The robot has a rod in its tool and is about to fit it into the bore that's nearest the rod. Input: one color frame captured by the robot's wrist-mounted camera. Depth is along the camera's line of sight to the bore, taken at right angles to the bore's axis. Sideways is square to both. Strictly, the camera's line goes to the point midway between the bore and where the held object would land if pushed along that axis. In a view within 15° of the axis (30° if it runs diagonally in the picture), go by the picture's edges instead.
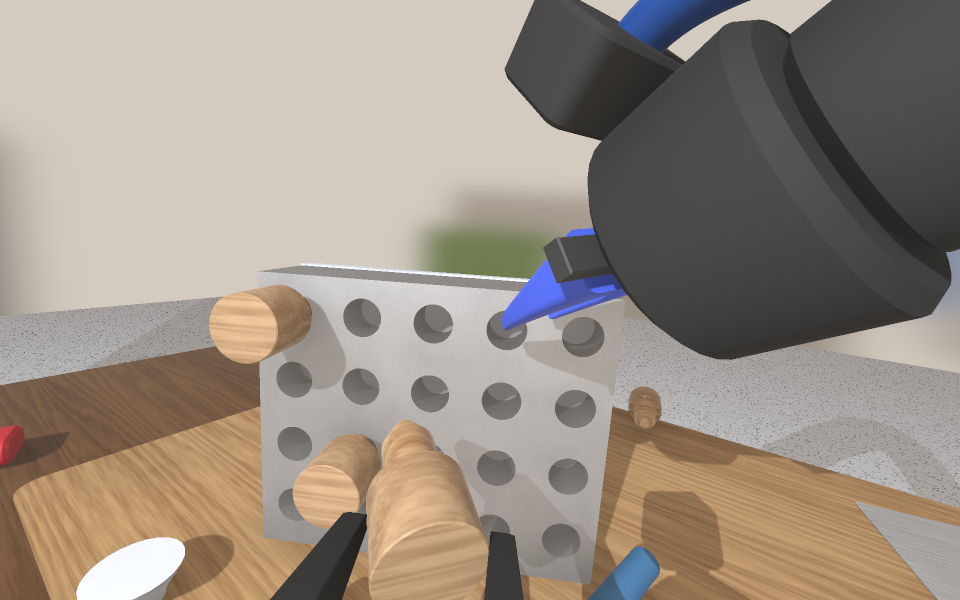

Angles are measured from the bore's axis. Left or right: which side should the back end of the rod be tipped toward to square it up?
Left
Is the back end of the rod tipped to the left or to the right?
right
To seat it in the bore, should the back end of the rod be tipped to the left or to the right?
left
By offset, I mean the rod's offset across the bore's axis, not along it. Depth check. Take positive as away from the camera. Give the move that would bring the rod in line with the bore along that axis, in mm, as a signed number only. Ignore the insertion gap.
+4.0
